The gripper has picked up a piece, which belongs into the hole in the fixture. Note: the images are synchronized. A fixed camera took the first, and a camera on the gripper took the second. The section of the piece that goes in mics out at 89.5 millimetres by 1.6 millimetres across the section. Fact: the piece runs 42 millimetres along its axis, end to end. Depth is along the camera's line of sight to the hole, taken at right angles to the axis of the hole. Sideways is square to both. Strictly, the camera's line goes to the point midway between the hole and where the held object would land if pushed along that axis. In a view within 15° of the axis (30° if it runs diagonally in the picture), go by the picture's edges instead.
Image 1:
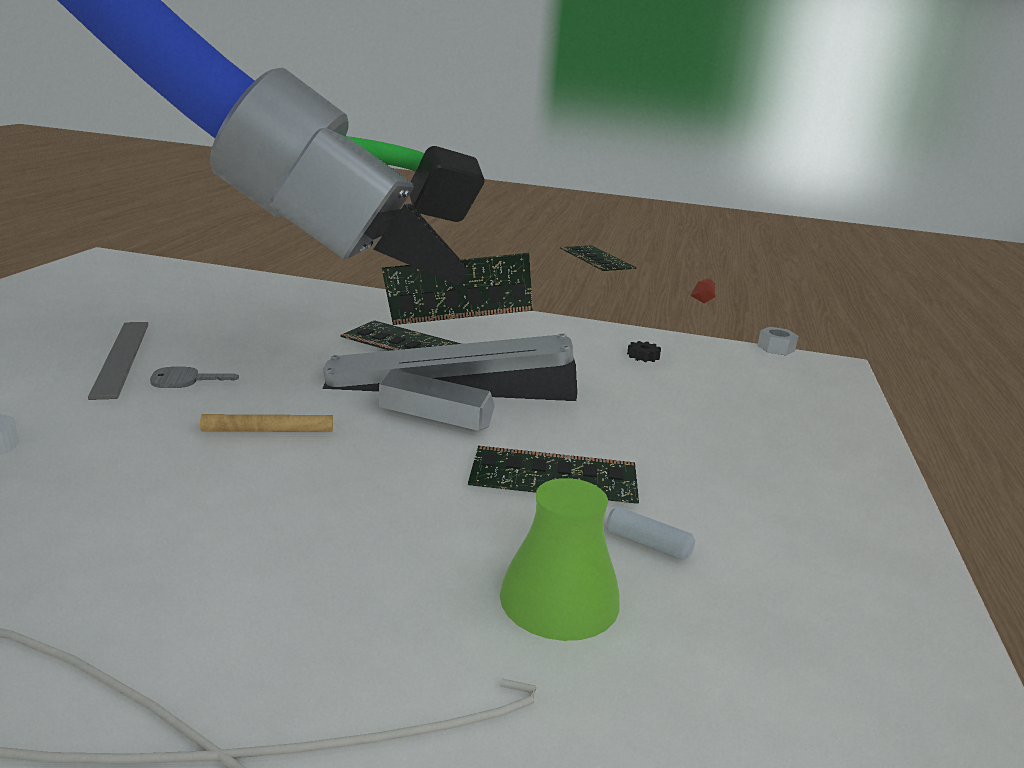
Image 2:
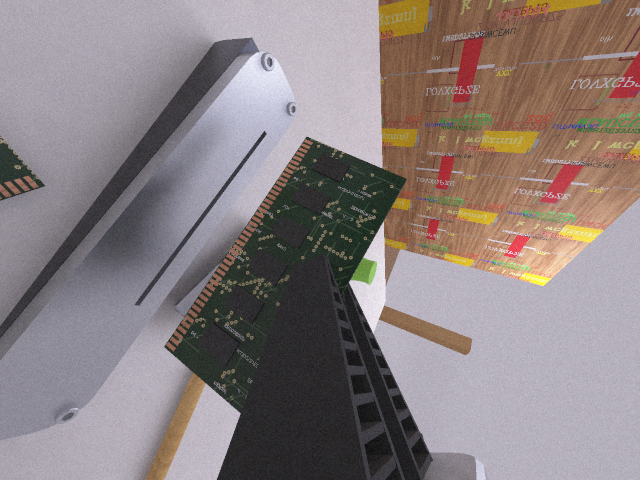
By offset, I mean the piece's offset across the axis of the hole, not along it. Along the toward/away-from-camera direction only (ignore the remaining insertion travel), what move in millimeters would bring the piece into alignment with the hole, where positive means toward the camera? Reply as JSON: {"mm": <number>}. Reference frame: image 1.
{"mm": 1.7}
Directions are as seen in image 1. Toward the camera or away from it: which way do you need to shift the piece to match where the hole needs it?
Toward
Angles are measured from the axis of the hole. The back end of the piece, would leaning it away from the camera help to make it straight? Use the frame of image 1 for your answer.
Yes
